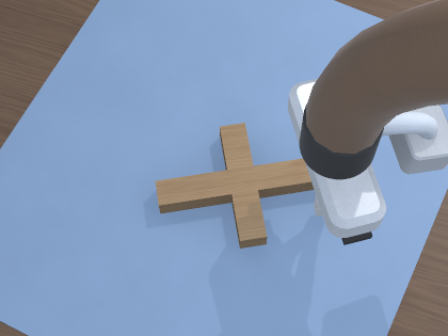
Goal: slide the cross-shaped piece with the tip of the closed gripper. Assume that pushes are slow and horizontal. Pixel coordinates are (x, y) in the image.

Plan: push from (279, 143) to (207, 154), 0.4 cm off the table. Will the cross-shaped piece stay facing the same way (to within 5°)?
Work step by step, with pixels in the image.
In the image, it goes mostly left.
The center of mass is at (242, 184).
The push's line passes above the center of mass.
Pushing left, above the center of mass, turns it counterclockwise.
Answer: No
